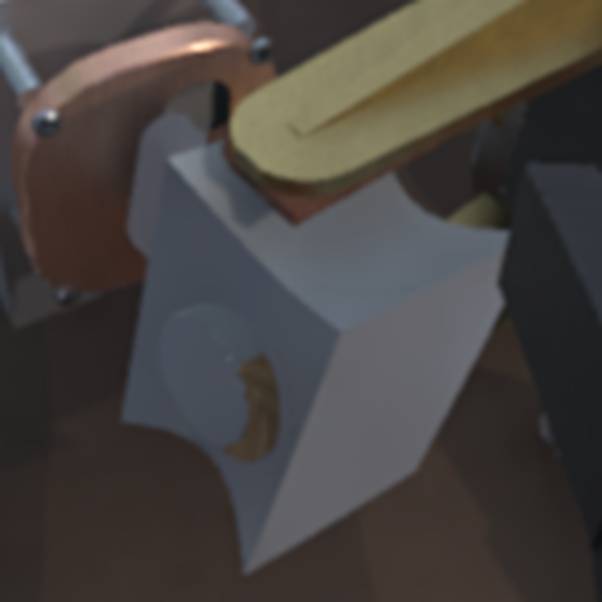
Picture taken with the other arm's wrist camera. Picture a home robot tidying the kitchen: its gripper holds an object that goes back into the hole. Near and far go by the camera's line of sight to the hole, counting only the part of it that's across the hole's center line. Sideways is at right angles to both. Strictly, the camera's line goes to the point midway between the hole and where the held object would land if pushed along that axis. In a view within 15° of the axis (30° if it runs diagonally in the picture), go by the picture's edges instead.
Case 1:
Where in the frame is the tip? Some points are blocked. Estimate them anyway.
[155, 178]

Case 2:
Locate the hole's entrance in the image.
[195, 149]

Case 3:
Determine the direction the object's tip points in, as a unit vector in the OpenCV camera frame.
[-0.57, -0.62, 0.54]

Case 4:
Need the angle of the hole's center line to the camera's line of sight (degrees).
53°

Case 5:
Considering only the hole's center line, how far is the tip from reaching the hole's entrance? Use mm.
3.6 mm

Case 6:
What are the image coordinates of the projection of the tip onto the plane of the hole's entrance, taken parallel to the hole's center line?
[146, 164]

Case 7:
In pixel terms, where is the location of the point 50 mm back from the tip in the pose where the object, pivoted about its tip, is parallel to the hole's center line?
[299, 403]

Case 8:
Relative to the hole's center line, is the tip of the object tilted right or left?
Left

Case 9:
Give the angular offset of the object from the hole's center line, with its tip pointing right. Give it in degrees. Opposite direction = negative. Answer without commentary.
-9

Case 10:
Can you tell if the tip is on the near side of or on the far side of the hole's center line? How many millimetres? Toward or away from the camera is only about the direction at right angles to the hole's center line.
Near side, 4.1 mm

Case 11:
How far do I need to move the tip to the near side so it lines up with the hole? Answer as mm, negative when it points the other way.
-4.1

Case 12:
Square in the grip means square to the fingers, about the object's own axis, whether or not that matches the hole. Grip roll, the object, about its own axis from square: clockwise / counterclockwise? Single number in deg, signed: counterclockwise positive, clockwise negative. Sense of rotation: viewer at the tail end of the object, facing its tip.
-12

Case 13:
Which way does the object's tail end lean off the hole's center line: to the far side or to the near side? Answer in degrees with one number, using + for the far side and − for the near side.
0

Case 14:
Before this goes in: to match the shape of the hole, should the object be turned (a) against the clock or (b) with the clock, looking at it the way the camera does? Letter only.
a
